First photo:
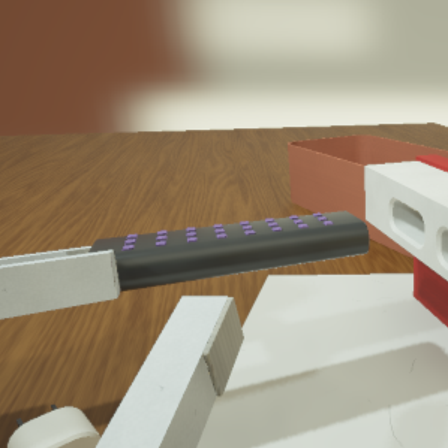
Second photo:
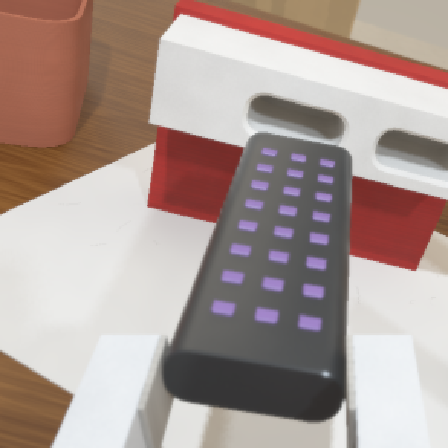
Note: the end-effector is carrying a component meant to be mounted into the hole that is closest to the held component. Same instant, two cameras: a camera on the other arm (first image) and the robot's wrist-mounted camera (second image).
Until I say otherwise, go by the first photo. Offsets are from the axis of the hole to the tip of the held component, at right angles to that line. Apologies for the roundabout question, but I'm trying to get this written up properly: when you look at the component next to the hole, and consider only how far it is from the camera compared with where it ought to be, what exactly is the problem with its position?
It's too close to the camera
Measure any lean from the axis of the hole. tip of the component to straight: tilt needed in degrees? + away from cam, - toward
+2°
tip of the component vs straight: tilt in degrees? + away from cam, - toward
-2°
